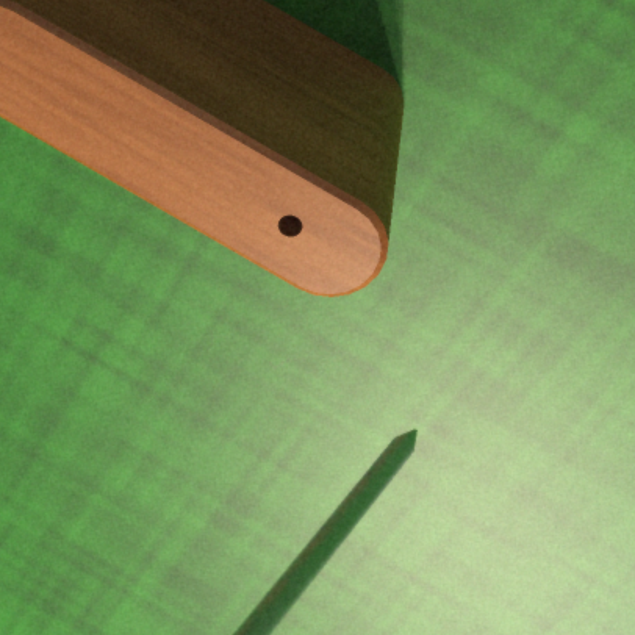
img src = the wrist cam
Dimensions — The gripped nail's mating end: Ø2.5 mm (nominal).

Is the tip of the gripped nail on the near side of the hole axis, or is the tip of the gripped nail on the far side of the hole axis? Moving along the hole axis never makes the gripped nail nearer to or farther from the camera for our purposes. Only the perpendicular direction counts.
far side
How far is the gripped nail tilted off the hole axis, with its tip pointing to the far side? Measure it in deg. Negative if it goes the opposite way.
+1
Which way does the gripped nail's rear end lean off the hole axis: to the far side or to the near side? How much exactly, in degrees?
near side, 1°
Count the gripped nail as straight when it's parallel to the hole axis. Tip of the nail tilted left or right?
Right
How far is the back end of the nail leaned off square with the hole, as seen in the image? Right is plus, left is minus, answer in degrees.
-19°
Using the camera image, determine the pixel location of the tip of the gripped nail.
x=415, y=430
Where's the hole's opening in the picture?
x=290, y=226
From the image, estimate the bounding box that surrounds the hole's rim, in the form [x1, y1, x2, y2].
[278, 215, 302, 236]
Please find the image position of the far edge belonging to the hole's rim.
x=288, y=236
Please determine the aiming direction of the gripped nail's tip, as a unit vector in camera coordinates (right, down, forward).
[0.58, -0.38, 0.72]
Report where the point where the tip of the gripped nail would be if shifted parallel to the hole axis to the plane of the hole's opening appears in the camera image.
x=423, y=305
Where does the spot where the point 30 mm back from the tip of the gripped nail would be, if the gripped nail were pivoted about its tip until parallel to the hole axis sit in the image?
x=404, y=614
